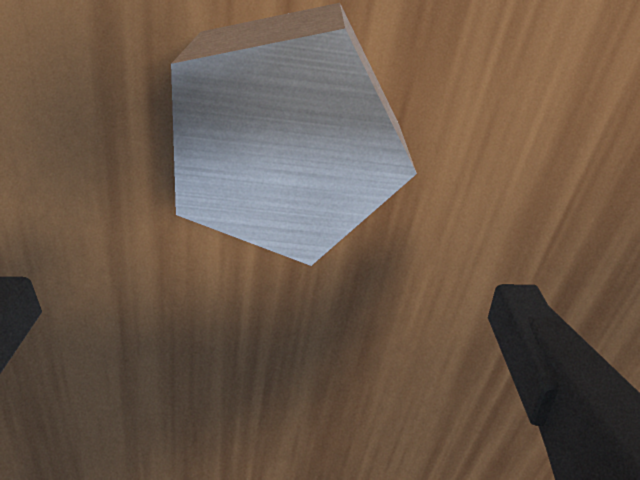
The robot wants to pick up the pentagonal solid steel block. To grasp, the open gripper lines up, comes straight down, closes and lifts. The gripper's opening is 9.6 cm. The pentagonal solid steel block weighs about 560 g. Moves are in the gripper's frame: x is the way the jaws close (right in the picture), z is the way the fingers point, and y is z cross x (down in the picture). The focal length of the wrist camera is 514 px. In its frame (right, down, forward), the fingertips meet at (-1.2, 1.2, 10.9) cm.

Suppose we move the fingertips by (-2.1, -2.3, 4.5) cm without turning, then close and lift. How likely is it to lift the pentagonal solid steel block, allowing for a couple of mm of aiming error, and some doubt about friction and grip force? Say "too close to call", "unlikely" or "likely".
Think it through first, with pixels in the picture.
Open fingertips: (10, 114) and (379, 121)
Their height above the table: 1.1 cm
Way in: a finger hits the pentagonal solid steel block at (416, 173).
Answer: unlikely

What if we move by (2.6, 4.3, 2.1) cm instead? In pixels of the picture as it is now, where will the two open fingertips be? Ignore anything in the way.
(203, 366) and (530, 370)

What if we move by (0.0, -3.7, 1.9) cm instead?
(28, 93) and (501, 102)

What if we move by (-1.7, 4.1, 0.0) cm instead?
(16, 418) and (393, 423)
